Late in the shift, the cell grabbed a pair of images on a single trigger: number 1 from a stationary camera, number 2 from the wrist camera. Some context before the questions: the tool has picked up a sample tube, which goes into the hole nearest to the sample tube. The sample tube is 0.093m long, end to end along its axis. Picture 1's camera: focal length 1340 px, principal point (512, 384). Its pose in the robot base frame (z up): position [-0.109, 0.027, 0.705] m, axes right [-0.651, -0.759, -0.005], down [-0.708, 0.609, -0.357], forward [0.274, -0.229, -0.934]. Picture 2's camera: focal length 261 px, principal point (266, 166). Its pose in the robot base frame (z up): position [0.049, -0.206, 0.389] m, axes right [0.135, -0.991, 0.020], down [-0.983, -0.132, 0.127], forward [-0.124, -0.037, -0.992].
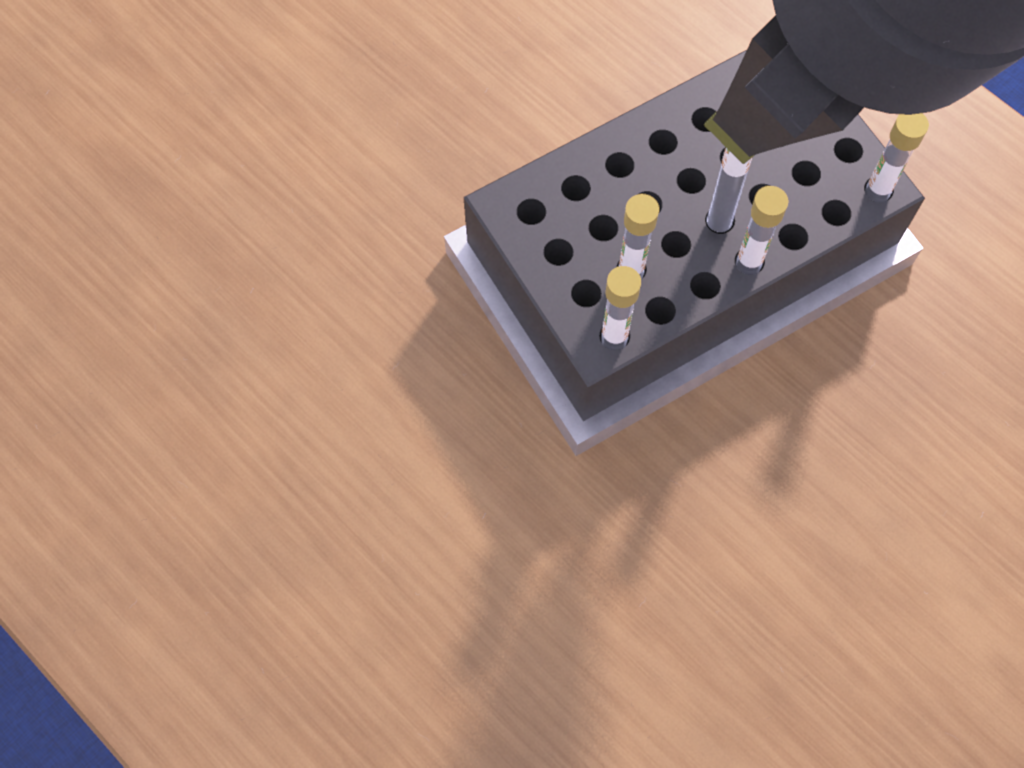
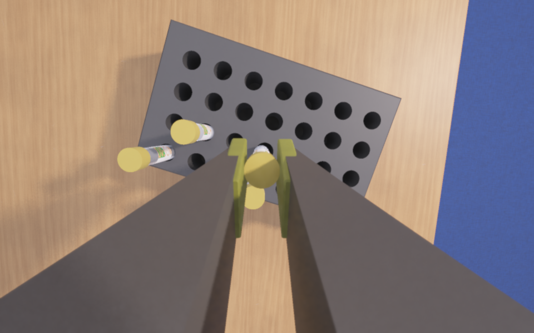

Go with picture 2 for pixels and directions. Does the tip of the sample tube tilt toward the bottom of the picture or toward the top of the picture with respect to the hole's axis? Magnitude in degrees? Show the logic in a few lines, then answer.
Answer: Tip at (261, 152)
50 mm back along its center line: (261, 159)
If it were straight, that would be at (261, 160)
The difference has a component of 0.8 px toward the top of the picture
At about 1.93 px/mm, that's 0.8 / 1.93 = 0.4 mm
Its tail end leans asin(0.4 / 50) = 0° that way
So: 0 degrees
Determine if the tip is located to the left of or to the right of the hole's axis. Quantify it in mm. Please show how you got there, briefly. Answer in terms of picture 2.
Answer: Tip at (261, 152), hole at (264, 151)
Gap along the axis ≈ 3.1 mm
Pushed straight in, it lands at (261, 152)
Its miss has a component of 3.3 px to the left
Scale that way ≈ 1.4 px/mm
Offset = 3.3 / 1.4 = 2.4 mm
So: 2.4 mm left
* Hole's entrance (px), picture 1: (720, 220)
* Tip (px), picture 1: (719, 222)
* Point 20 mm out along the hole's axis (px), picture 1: (727, 197)
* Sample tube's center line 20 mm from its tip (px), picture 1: (726, 198)
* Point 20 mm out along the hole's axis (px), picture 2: (264, 153)
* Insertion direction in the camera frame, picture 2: [-0.02, -0.13, 0.99]
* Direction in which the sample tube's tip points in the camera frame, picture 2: [-0.02, -0.12, 0.99]
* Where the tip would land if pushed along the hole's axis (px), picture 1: (718, 225)
